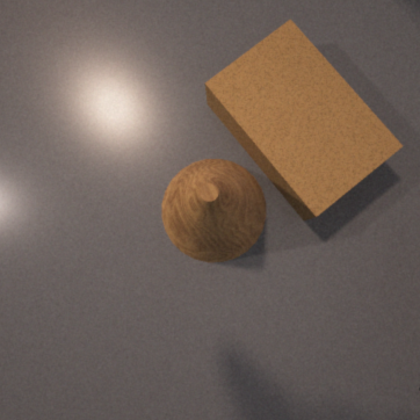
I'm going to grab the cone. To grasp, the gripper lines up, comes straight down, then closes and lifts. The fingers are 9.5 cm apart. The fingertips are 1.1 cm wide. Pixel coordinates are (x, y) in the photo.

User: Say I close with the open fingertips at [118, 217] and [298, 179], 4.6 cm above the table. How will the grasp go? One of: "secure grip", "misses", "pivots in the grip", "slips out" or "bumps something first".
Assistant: secure grip
